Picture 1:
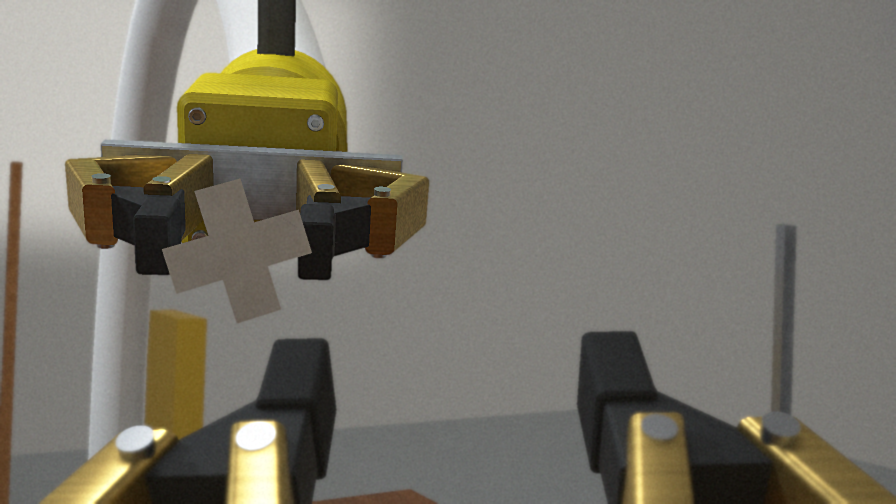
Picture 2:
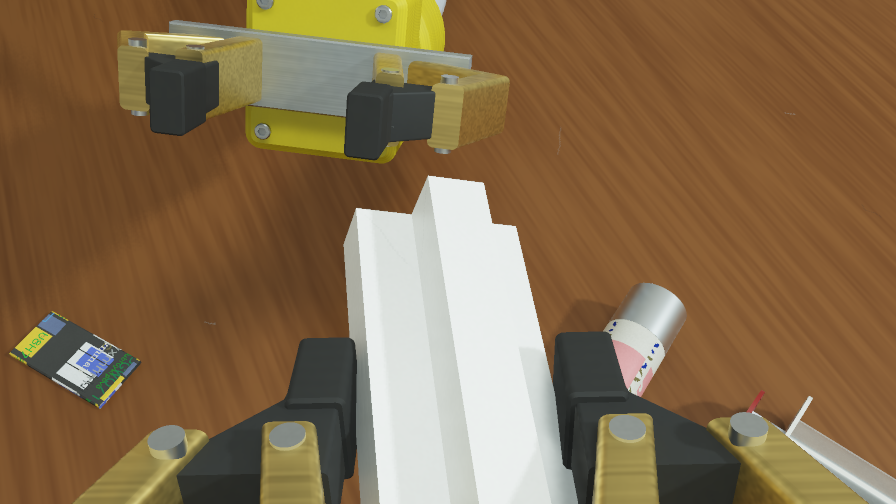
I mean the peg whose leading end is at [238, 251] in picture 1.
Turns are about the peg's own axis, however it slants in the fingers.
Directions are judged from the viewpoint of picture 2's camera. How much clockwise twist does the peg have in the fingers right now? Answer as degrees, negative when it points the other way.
19

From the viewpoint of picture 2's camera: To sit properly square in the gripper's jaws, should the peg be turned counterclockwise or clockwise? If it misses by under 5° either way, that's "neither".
counterclockwise

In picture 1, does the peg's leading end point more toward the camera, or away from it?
toward

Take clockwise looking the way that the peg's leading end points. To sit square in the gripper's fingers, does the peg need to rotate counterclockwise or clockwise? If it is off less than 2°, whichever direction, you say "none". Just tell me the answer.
counterclockwise

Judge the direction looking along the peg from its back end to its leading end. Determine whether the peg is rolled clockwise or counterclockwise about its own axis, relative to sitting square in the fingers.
clockwise
